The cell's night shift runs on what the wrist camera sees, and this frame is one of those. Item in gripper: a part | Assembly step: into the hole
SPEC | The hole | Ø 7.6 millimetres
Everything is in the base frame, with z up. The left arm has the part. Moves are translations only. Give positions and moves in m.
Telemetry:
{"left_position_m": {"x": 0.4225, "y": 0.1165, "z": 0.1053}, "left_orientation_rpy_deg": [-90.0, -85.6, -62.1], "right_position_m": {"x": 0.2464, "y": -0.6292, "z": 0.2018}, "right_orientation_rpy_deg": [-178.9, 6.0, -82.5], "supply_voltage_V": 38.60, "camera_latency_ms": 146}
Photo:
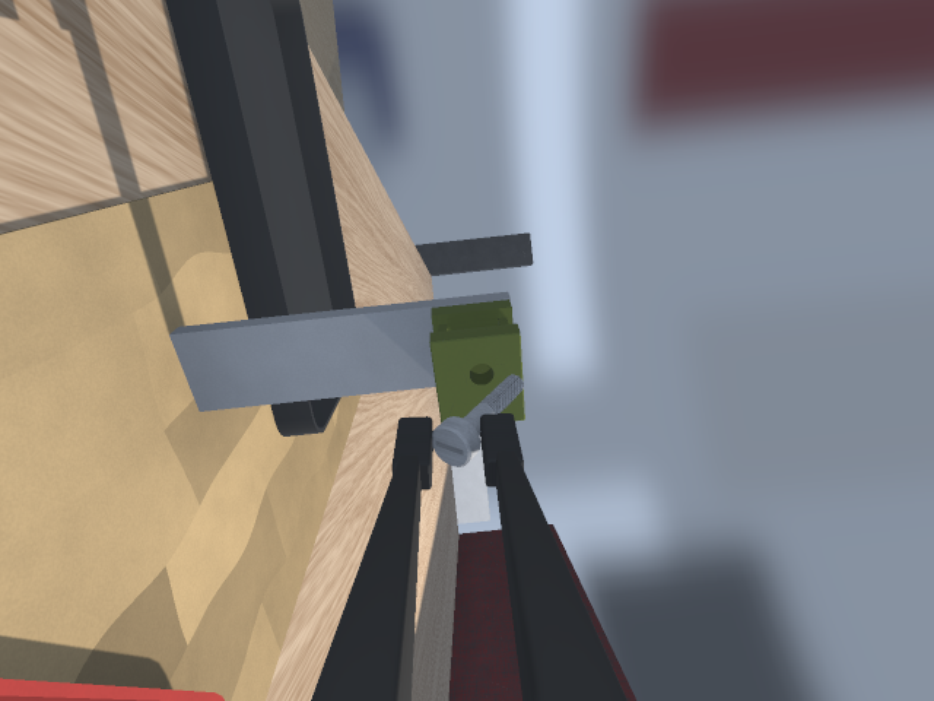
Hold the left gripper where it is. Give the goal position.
{"x": 0.4225, "y": 0.1165, "z": 0.1053}
